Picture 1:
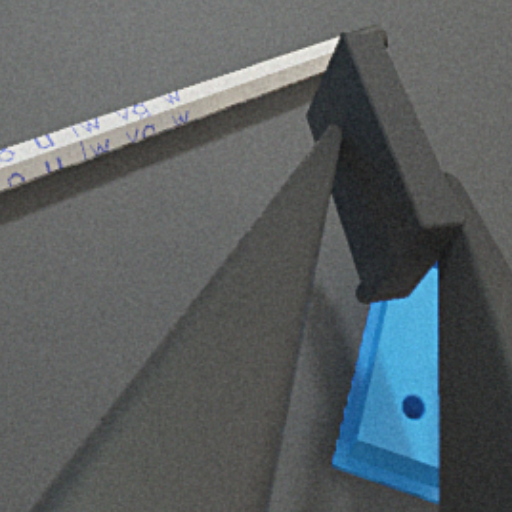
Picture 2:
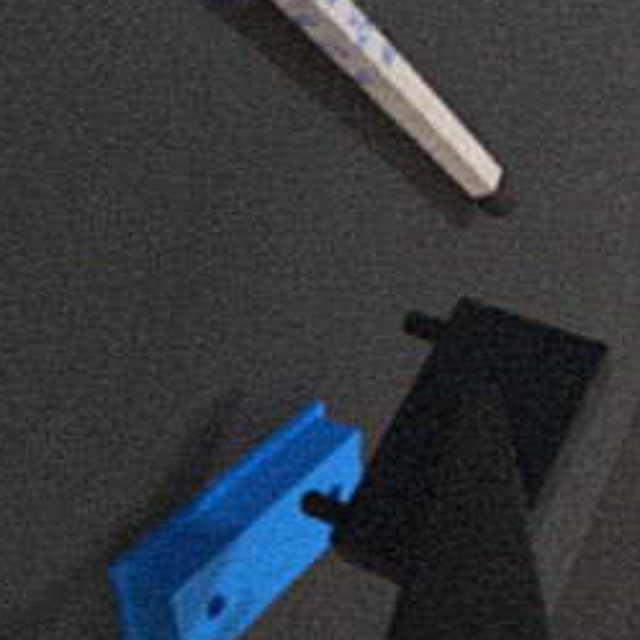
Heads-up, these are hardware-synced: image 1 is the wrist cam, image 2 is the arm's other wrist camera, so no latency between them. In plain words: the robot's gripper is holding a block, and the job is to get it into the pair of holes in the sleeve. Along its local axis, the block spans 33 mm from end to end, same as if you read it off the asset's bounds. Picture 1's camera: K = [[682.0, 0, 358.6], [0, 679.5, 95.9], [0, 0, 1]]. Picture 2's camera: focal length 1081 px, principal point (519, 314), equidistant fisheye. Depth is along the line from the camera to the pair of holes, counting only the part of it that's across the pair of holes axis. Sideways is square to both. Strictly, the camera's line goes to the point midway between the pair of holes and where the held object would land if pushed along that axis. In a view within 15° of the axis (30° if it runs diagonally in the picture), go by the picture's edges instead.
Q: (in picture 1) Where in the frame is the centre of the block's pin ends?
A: (339, 221)

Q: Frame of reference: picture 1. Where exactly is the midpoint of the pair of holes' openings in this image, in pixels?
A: (427, 327)

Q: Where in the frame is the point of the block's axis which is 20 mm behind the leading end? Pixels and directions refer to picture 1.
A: (373, 161)

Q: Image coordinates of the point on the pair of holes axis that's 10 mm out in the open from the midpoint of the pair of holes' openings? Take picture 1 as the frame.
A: (443, 302)

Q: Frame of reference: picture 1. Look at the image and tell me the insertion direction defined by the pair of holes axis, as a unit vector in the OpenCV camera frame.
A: [-0.25, 0.70, 0.67]

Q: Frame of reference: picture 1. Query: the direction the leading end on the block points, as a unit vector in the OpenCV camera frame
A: [-0.33, 0.67, 0.66]

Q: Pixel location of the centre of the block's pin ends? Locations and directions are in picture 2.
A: (357, 407)

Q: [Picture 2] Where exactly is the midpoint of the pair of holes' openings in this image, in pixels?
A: (278, 549)

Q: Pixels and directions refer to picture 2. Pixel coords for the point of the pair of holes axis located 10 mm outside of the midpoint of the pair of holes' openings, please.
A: (331, 569)

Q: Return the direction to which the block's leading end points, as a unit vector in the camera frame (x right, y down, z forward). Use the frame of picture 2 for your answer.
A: [-0.91, -0.30, 0.30]

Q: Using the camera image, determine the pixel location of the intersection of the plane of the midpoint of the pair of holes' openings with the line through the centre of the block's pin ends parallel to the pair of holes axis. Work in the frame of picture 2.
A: (308, 392)

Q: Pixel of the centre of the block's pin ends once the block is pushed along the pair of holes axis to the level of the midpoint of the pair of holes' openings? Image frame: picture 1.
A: (330, 245)

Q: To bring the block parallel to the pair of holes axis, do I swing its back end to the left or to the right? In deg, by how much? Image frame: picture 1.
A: 5° left

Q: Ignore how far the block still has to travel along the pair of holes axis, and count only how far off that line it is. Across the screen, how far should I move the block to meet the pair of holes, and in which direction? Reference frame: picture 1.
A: 25 mm to the right

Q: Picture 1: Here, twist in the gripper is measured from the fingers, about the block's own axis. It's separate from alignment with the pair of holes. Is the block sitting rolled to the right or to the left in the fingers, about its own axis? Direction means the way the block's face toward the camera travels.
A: Right

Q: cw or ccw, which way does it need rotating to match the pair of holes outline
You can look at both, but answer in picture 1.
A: cw

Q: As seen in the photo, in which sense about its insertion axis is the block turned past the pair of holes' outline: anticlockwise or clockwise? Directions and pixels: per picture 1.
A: anticlockwise

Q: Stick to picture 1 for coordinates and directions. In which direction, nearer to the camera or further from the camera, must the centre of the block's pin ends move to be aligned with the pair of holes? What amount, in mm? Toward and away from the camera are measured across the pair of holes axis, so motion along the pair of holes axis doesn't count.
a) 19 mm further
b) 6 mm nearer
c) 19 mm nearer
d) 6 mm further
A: b
